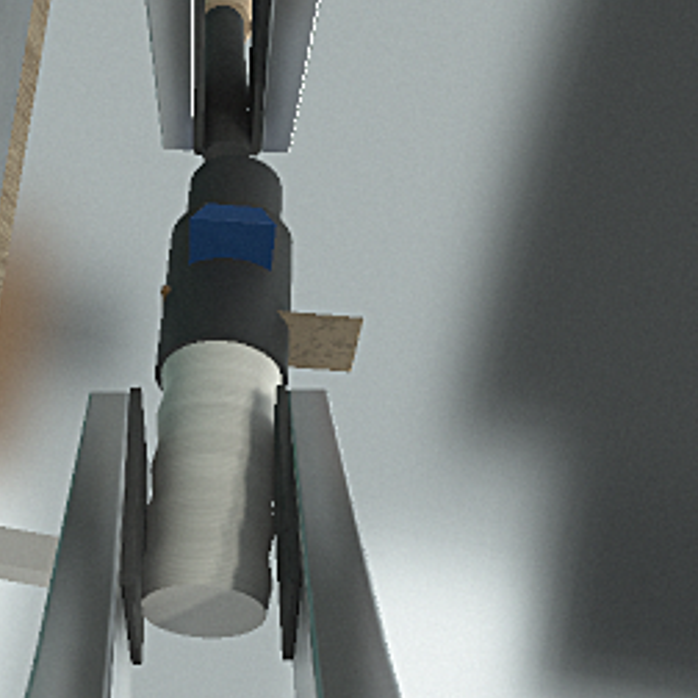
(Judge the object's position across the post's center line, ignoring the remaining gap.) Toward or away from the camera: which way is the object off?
Toward the camera
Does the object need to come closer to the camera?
No.
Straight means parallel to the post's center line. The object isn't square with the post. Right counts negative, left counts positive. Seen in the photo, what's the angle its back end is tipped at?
4.8°
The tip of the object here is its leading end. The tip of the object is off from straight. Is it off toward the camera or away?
toward
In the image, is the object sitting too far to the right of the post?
Yes
